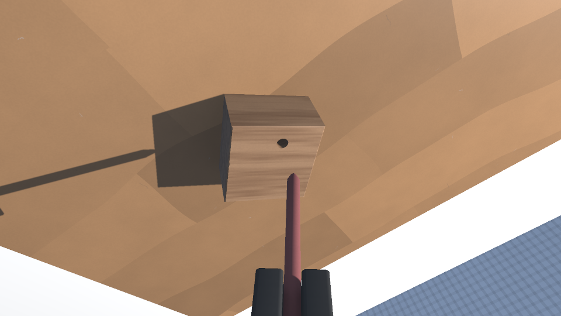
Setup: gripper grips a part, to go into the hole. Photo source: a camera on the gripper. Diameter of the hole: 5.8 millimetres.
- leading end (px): [293, 175]
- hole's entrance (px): [282, 143]
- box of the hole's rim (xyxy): [276, 138, 288, 148]
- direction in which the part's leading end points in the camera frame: [0.04, -0.63, 0.78]
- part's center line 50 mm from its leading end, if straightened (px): [333, 279]
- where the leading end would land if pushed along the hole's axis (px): [282, 146]
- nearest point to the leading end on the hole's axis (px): [293, 172]

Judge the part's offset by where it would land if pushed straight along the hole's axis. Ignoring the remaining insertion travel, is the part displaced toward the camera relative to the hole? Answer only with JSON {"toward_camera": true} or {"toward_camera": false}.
{"toward_camera": false}

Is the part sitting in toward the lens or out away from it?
out

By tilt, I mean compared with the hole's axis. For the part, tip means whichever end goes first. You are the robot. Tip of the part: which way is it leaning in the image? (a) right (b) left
a

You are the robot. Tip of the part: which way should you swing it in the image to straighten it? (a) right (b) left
b

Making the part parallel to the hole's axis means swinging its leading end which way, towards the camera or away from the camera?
towards

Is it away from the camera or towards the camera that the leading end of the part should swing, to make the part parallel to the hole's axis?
towards
